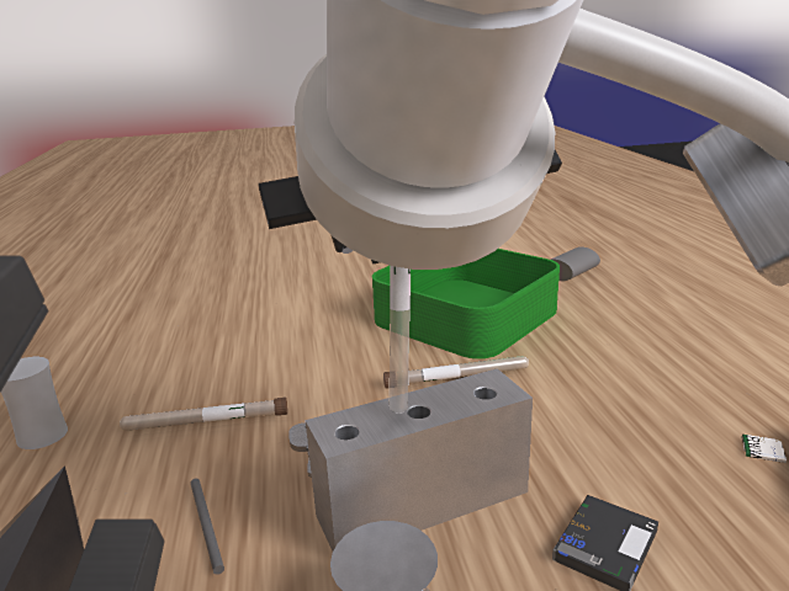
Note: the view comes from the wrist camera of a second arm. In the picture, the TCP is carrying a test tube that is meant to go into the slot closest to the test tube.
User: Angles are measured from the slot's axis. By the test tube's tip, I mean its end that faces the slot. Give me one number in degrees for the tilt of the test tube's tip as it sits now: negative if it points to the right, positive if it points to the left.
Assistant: +3°
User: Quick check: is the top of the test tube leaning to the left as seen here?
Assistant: No.
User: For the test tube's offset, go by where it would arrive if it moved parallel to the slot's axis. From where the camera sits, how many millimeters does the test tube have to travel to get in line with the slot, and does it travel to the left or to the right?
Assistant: 9.3 mm, to the right
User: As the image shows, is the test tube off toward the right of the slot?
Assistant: No
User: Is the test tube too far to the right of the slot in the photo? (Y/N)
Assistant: N
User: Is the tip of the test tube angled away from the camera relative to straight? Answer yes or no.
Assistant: no
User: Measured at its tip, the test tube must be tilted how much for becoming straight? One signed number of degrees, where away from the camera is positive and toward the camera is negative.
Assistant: +9°
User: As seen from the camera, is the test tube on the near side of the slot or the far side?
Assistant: near
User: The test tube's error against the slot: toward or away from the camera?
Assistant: Toward
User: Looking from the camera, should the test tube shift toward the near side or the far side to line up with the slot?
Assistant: Far side
